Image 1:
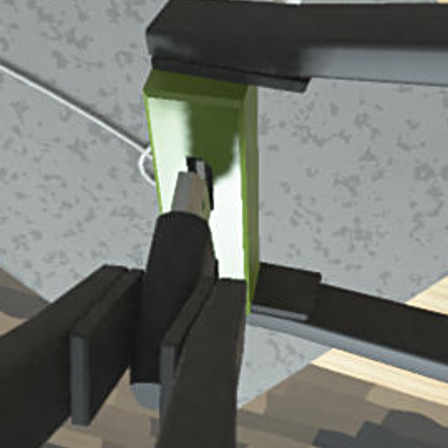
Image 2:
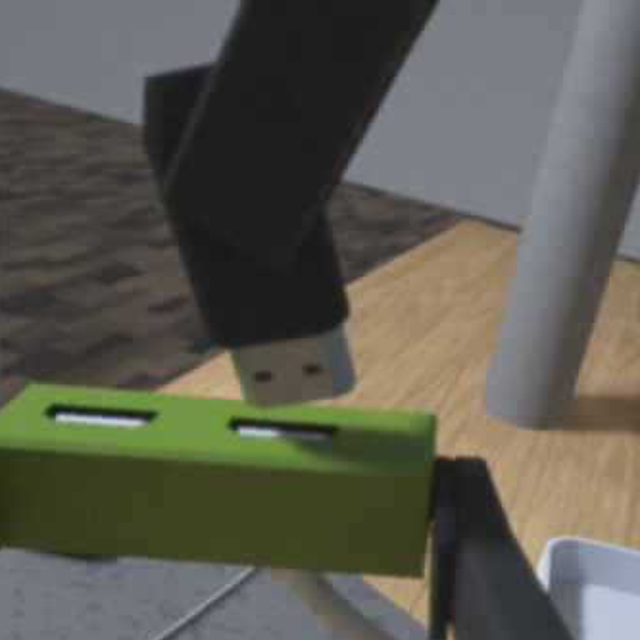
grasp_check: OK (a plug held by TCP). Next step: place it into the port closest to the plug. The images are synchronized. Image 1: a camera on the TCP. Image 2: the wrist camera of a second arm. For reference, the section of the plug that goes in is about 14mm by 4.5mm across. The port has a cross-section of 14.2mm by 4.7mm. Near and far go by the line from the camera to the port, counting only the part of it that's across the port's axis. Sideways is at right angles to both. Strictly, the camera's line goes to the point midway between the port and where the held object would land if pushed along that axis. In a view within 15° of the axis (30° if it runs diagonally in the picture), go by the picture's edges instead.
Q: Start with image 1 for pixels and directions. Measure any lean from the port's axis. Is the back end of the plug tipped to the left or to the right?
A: right
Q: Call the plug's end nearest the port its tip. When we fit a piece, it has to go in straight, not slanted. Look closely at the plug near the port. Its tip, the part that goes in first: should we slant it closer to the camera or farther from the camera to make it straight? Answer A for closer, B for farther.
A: B
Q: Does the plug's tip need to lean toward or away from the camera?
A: It needs to lean away from the camera.
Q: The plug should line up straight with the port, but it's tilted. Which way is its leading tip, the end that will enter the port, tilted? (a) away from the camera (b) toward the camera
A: b
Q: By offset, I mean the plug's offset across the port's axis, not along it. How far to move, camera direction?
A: 2.6 mm away from the camera.
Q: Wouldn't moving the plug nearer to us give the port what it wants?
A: No
